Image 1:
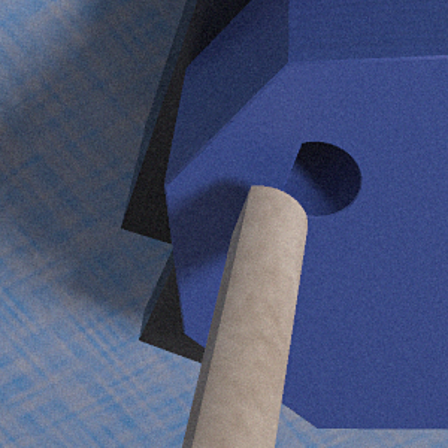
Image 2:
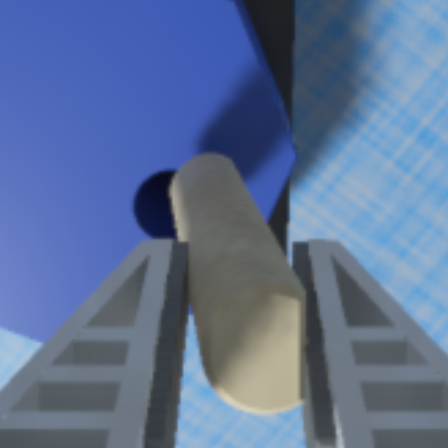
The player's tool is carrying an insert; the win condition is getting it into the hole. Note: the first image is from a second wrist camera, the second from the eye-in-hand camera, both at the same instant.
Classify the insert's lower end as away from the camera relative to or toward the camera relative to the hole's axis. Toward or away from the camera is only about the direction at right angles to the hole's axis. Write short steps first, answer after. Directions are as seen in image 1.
Image 1: leading end at (265,215), hole at (315,180)
Image 2: leading end at (209,190), hole at (172,206)
Let g be the gap along the axis, d the offset away from image 1's camera, and s the offset to the right in image 1
s ≈ -6.6 mm
In image 1 it looks 4.4 mm out along the axis: 0.58 g + 0.81 d + 0.03 s = 4.4
In image 2 it looks -2.9 mm out along the axis: 0.37 g - 0.85 d + 0.38 s = -2.9
Solving: g = 4.5 mm, d = 2.4 mm
Answer: away

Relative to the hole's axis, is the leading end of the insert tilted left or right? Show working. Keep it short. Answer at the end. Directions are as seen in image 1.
Leading end at (265,215)
30 mm back along its center line: (225,414)
If it were straight, that would be at (258,396)
The difference has a component of 34.4 px left
At about 9.46 px/mm, that's 34.4 / 9.46 = 3.6 mm
Its back end leans asin(3.6 / 30) = 7° that way, so its leading end points right
Answer: right

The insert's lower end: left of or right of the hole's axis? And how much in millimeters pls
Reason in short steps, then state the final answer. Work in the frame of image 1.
Leading end at (265,215), hole at (315,180)
Gap along the axis ≈ 4.6 mm
Pushed straight in, it lands at (266,193)
Its miss has a component of 49.2 px left
Scale that way ≈ 7.42 px/mm
Offset = 49.2 / 7.42 = 6.6 mm
Answer: 6.6 mm left

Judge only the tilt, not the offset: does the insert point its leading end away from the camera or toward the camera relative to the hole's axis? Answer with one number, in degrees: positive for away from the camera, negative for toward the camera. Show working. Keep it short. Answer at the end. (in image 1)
If it were straight, the insert would be seen about 38° from end-on
It's seen about 44° from end-on
Its back end leans 44 - 38 = 6° away from the camera, so its leading end points toward the camera
Answer: -6
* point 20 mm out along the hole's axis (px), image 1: (319,283)
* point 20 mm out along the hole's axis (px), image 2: (166,261)
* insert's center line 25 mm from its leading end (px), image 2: (225,234)
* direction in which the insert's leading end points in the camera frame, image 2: [-0.11, -0.07, 0.99]
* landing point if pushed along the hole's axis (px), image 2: (209,179)

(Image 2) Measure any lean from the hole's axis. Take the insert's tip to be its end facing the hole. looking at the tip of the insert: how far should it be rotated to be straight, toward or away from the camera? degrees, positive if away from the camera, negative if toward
-8°

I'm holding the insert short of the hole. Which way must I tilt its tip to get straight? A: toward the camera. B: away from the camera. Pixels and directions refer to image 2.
A
